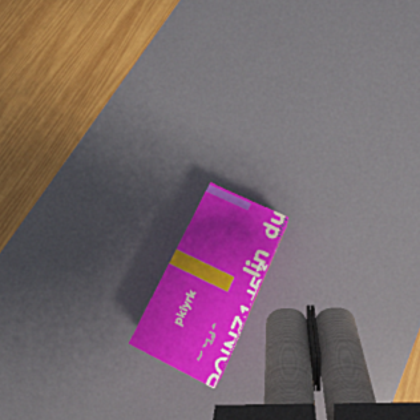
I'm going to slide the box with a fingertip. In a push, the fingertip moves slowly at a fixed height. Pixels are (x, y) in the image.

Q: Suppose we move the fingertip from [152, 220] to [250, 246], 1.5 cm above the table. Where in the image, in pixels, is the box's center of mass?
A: [216, 278]

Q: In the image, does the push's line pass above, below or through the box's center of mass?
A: Above it

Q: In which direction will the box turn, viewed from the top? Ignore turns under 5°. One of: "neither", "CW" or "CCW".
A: CW
